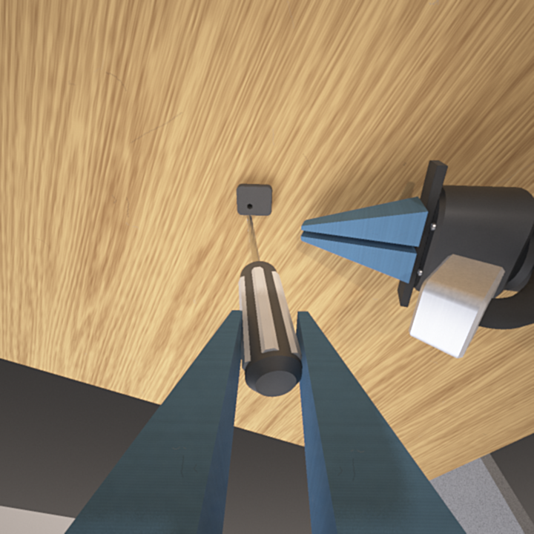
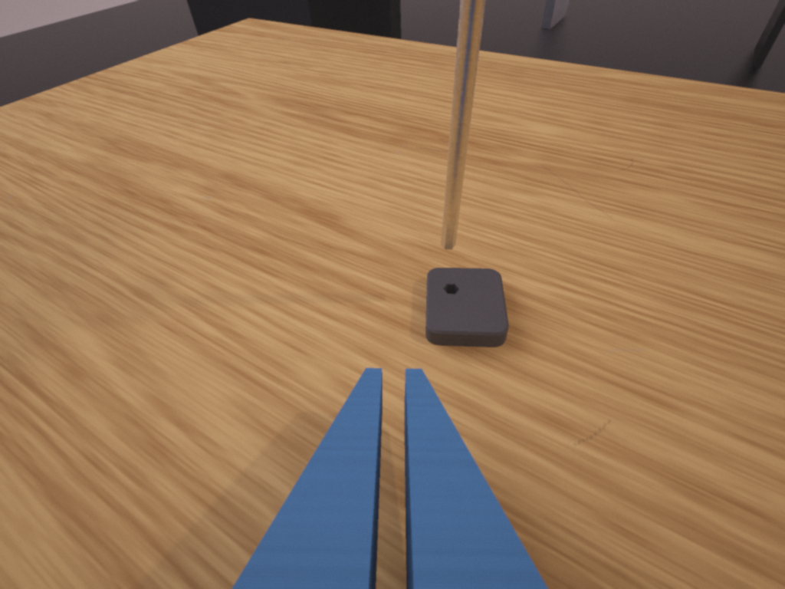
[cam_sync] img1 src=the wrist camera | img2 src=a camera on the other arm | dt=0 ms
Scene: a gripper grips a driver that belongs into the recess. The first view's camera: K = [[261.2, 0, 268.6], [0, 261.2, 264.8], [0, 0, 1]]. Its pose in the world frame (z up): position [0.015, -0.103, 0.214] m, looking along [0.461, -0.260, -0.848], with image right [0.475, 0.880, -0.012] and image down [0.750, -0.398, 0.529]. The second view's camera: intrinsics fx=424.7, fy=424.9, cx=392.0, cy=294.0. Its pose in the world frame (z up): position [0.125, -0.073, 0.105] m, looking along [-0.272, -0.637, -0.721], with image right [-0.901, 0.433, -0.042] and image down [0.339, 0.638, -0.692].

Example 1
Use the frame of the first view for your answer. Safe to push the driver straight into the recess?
Not yet. Tilt the driver's tail end 7° left and 3° to the far side, pivoting on its leading end. Shift the driver 1.4 mm left and 1.8 mm to the near side. Then push it straight in.
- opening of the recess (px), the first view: x=249, y=206
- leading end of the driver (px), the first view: x=249, y=217
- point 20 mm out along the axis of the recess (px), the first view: x=247, y=215
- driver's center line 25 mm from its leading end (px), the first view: x=251, y=230
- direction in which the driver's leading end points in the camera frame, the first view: [-0.12, -0.51, 0.85]
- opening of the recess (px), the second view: x=451, y=288
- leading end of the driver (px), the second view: x=448, y=245
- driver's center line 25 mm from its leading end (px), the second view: x=455, y=174
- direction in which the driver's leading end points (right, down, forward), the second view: [0.04, 0.59, 0.81]
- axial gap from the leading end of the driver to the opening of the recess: 18.8 mm
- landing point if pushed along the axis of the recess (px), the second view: x=445, y=290
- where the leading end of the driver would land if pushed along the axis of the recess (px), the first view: x=250, y=208
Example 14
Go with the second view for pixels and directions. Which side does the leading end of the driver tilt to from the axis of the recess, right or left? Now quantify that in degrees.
left, 1°
